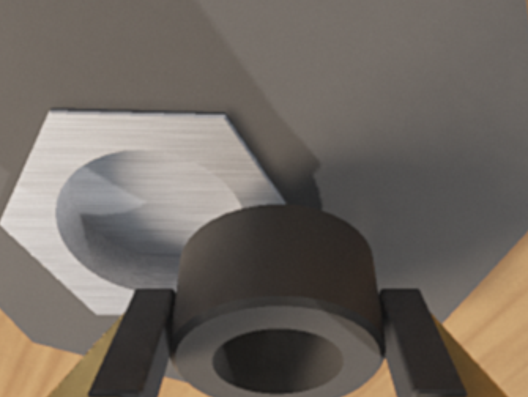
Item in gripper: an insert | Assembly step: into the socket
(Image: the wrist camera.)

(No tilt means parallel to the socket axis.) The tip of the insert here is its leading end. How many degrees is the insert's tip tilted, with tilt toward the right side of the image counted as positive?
-2°
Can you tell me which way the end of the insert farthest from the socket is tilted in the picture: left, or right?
Right
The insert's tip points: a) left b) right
a
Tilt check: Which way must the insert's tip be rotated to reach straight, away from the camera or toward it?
The tip must be rotated 8° away from the camera.
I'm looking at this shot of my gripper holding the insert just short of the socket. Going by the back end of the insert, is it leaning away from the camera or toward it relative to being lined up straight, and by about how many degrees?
Away from the camera, 8°
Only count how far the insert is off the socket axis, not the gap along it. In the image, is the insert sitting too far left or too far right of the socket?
Right
